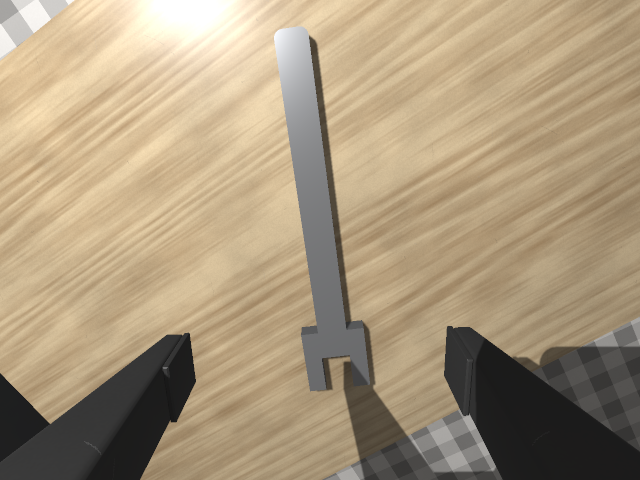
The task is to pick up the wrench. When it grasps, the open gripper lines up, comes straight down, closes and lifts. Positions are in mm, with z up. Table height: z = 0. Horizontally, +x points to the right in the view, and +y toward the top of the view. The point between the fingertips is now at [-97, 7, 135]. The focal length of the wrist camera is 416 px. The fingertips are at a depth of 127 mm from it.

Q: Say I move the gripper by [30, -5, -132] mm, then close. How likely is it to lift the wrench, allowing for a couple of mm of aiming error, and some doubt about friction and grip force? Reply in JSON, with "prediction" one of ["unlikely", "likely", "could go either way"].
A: {"prediction": "could go either way"}

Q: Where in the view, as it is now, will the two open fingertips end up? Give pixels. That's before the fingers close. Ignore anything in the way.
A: [307, 247] and [432, 243]

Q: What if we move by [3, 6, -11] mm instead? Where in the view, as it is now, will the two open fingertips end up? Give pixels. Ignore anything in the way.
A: [210, 321] and [445, 315]

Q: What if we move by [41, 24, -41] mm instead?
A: [325, 245] and [526, 239]
